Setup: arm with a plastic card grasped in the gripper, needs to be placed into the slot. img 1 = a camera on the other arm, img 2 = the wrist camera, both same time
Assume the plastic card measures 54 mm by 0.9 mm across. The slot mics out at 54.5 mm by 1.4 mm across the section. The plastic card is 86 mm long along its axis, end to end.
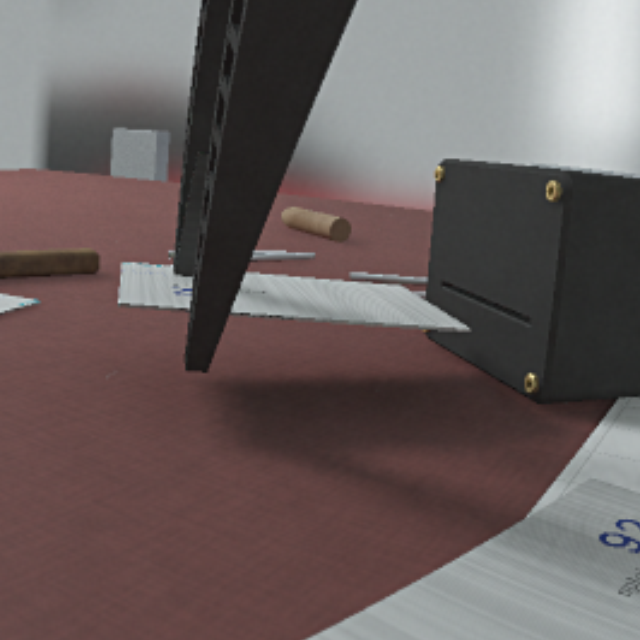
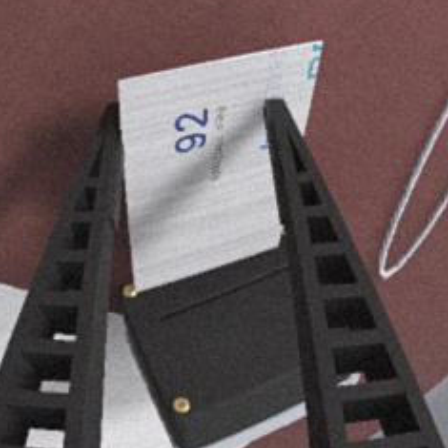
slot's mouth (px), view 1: (481, 301)
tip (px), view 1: (432, 306)
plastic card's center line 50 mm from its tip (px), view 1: (256, 292)
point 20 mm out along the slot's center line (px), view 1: (420, 301)
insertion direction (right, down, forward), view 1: [0.94, 0.02, 0.35]
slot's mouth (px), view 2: (226, 292)
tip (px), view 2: (209, 268)
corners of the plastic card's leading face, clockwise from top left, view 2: (138, 289), (273, 245), (274, 247), (139, 291)
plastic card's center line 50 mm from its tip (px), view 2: (218, 166)
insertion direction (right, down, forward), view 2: [0.04, 0.78, 0.62]
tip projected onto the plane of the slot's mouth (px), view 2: (210, 297)
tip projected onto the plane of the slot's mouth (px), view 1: (491, 306)
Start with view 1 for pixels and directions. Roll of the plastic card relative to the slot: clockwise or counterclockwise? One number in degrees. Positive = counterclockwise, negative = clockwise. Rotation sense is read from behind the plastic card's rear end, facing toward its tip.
-1
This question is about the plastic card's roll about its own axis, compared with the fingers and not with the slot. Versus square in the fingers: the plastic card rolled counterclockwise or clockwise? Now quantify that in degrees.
counterclockwise, 22°
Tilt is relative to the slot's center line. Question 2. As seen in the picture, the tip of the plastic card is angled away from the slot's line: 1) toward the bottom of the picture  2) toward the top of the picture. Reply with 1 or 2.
1
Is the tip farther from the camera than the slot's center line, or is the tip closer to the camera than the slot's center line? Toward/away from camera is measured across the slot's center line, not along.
closer
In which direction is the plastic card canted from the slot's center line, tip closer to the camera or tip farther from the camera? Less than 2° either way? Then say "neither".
closer
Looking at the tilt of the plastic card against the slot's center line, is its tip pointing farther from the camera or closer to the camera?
closer
